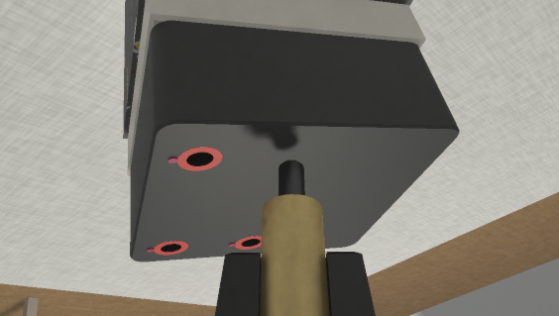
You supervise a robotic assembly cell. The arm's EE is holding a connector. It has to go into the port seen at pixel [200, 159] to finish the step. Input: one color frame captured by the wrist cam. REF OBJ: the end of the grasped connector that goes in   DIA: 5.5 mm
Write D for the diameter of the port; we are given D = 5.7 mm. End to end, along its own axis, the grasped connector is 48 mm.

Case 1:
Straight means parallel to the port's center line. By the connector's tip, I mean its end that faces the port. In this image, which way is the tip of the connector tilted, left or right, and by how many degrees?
Right, 10 degrees
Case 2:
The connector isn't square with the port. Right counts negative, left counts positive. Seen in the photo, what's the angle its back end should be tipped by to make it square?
-10°
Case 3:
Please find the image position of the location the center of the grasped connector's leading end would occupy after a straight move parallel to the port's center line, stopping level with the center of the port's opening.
(288, 151)
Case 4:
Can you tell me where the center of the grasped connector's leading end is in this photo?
(291, 164)
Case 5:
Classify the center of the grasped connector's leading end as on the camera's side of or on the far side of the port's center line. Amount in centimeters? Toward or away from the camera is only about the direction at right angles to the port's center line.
far side, 0.34 cm
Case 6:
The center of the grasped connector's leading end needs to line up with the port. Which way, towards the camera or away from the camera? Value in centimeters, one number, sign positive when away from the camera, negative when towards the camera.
-0.34
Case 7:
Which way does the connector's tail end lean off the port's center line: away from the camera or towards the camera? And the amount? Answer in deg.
towards, 5°
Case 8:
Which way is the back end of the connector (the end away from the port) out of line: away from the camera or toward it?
Toward it
